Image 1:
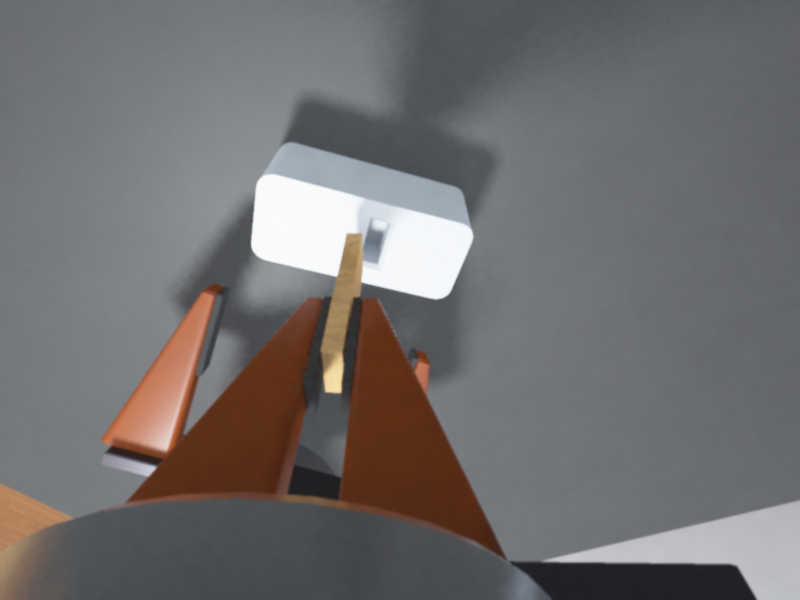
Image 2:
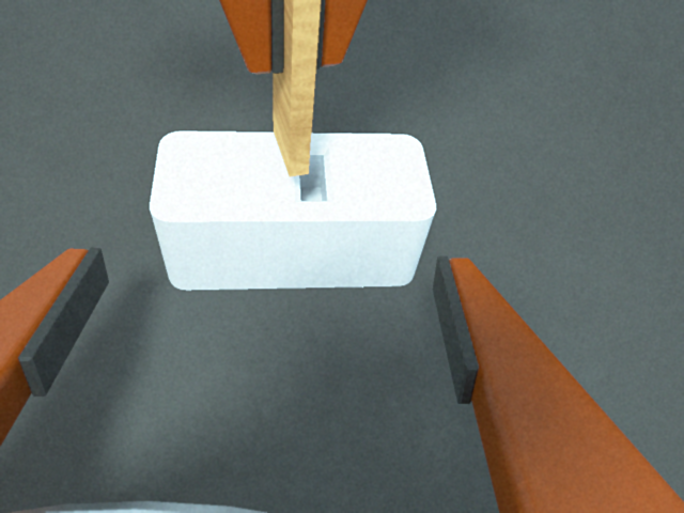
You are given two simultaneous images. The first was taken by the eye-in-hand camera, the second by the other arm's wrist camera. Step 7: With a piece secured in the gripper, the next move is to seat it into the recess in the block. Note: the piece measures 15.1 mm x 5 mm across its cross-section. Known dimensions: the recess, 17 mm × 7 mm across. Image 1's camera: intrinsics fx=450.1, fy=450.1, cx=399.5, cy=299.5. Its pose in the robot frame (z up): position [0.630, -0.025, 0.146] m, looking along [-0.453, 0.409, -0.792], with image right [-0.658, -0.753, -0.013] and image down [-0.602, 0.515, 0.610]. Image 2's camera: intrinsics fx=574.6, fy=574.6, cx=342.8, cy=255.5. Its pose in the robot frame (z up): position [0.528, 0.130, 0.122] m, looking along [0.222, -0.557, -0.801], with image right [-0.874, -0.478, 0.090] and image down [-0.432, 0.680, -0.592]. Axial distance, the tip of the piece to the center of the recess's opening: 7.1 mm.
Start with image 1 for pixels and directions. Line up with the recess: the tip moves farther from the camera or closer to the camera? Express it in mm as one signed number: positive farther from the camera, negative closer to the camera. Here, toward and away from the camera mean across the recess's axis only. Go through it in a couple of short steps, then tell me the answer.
Image 1: tip at (355, 252), recess at (374, 244)
Image 2: tip at (290, 153), recess at (312, 173)
Let g be the gap along the axis, d the offset away from image 1's camera, and s the offset to the right in image 1
s ≈ -6.0 mm
In image 1 it looks 3.1 mm out along the axis: 0.51 g + 0.86 d + 0.03 s = 3.1
In image 2 it looks 4.4 mm out along the axis: 0.7 g - 0.7 d + 0.14 s = 4.4
Solving: g = 7.1 mm, d = -0.4 mm
Final answer: 0.4
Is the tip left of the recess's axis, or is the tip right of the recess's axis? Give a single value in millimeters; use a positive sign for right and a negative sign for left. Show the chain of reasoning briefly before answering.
Tip at (355, 252), recess at (374, 244)
Gap along the axis ≈ 7.1 mm
Pushed straight in, it lands at (357, 241)
Its miss has a component of 17.6 px left
Scale that way ≈ 2.96 px/mm
Offset = 17.6 / 2.96 = 5.9 mm
Final answer: -5.9
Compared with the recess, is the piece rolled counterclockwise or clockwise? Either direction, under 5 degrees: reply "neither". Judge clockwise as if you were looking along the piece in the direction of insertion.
counterclockwise
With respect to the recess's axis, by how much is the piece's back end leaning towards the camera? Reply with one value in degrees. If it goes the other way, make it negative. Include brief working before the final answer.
If it were straight, the piece would be seen about 32° from end-on
It's seen about 35° from end-on
Its back end leans 35 - 32 = 3° farther from the camera, so its tip points closer to the camera
Final answer: -3
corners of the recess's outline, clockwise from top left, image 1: (370, 220), (390, 225), (378, 267), (359, 262)
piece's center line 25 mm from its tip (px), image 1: (346, 302)
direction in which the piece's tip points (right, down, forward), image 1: [0.03, -0.65, 0.76]
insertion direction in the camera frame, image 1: [0.01, -0.61, 0.79]
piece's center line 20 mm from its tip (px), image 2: (292, 91)
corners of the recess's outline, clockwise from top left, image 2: (298, 150), (324, 151), (328, 197), (300, 197)
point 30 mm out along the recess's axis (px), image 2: (319, 77)
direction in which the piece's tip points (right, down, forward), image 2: [-0.10, 0.54, 0.83]
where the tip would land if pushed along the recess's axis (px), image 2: (290, 173)
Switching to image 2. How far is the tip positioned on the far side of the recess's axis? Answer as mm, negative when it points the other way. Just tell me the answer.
-0.6
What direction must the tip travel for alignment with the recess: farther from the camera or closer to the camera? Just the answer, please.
farther
